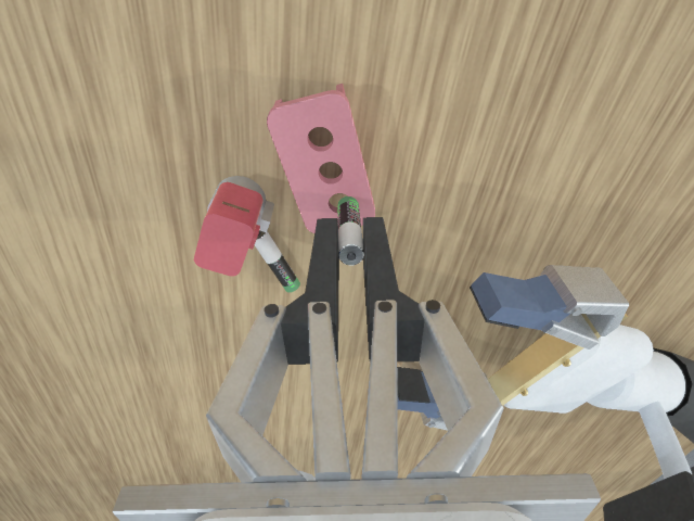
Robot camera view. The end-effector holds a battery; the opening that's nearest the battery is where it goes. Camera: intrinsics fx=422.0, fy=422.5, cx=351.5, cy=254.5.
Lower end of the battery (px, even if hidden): [348, 205]
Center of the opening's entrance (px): [339, 203]
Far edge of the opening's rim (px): [340, 213]
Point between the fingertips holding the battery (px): [350, 237]
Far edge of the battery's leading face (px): [348, 214]
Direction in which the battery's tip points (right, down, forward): [-0.04, -0.56, 0.83]
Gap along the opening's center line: 0.5 mm
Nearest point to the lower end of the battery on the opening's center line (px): [339, 204]
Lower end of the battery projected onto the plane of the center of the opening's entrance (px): [348, 204]

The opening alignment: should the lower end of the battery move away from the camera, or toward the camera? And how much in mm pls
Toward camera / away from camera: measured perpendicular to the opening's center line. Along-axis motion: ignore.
Toward, 0.9 mm

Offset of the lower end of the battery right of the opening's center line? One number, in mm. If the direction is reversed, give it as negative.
4.1

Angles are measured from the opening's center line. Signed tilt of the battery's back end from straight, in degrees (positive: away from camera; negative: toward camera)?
-4°

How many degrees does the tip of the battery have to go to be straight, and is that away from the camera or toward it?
4°, toward the camera
